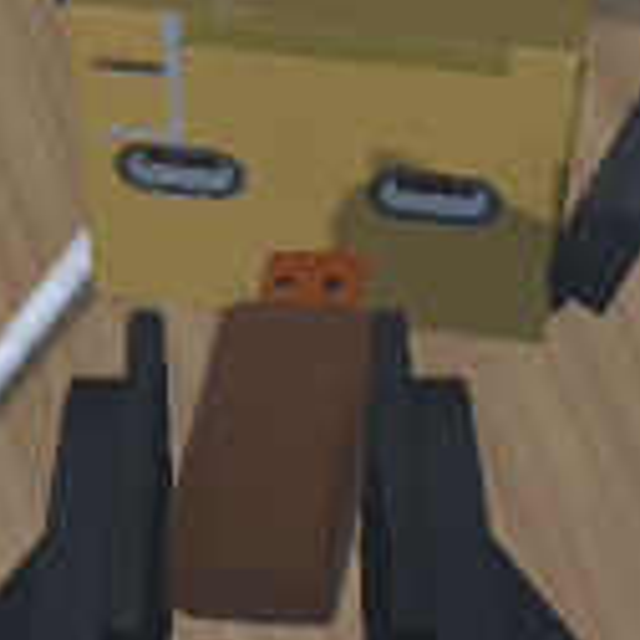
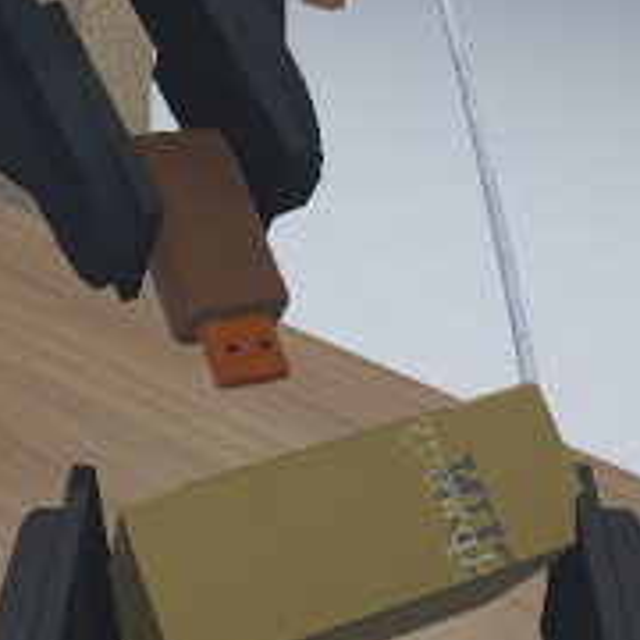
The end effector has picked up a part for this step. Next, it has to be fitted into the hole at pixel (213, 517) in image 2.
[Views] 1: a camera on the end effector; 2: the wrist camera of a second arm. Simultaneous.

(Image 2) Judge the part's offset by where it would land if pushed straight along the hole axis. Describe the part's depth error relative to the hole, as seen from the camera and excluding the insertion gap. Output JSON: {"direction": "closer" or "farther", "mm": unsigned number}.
{"direction": "closer", "mm": 1.0}
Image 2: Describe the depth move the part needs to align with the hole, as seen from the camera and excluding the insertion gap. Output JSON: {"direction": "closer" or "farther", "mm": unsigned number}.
{"direction": "farther", "mm": 1.0}
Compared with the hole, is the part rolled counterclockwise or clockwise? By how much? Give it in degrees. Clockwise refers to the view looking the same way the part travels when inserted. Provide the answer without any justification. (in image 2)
Counterclockwise, 10°
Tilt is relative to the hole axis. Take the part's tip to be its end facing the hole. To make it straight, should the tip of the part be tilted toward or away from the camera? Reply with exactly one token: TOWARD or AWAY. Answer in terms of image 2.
AWAY
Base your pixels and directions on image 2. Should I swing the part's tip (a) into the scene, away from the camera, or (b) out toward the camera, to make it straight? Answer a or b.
a
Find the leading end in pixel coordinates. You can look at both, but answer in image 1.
x=318, y=259
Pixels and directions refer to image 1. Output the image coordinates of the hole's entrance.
x=434, y=198
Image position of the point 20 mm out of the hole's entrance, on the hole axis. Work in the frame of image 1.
x=409, y=380
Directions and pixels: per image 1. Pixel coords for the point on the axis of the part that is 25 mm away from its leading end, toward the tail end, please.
x=259, y=536
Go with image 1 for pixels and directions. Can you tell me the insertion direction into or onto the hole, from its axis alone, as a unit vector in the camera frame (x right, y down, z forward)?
[0.18, -0.68, 0.71]
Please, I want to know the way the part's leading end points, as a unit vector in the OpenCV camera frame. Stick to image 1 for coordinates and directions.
[0.20, -0.74, 0.64]
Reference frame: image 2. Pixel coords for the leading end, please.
x=255, y=380
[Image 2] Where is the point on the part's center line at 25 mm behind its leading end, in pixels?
x=182, y=185
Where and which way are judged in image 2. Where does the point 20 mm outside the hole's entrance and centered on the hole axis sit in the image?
x=151, y=339
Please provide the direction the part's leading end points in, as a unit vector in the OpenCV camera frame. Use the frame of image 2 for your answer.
[0.35, 0.86, -0.36]
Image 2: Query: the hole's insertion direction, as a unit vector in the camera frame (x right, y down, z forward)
[0.35, 0.89, -0.27]
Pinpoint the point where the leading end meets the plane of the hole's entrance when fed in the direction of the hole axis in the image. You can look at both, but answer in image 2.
x=294, y=485
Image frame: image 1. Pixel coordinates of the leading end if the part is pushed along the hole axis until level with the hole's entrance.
x=338, y=160
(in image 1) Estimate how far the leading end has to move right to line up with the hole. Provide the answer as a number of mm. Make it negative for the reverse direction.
8.3
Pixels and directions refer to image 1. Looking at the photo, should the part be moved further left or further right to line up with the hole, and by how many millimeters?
Further right, 8.3 mm
